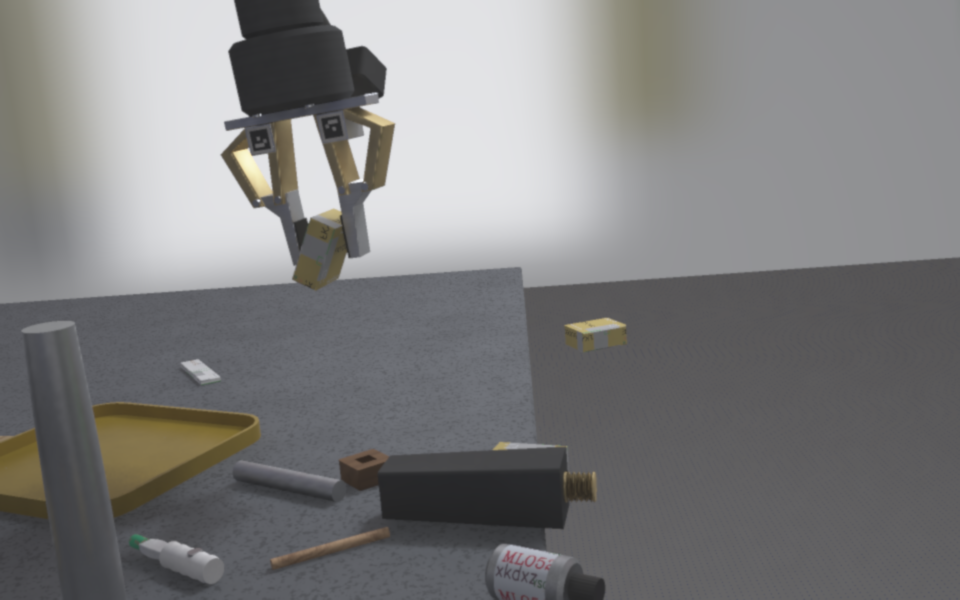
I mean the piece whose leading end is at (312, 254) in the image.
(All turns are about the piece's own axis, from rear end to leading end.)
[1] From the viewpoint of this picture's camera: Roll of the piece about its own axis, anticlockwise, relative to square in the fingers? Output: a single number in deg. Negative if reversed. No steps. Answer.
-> -31
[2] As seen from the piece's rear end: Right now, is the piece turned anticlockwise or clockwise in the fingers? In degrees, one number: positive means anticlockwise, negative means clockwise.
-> 31
